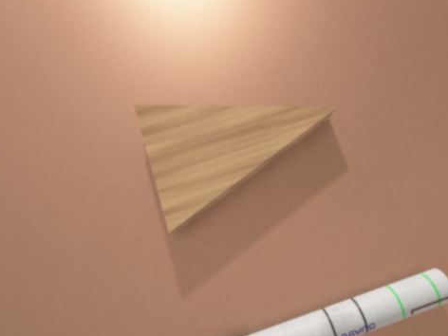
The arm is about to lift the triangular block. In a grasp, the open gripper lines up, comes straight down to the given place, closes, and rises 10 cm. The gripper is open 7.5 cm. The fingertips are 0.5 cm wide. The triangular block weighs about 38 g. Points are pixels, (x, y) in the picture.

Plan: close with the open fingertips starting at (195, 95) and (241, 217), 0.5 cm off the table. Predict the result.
It's held firmly, and lifts cleanly.
